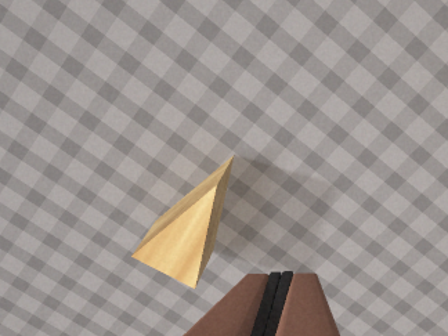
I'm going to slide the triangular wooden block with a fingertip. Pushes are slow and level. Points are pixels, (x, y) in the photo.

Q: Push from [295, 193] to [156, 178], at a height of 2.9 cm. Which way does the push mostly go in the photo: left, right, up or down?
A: left

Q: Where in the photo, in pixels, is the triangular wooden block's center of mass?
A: [190, 227]

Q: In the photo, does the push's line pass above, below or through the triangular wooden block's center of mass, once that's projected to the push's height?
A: Above it

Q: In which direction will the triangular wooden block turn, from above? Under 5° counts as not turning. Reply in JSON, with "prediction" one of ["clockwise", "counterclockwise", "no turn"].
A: {"prediction": "counterclockwise"}
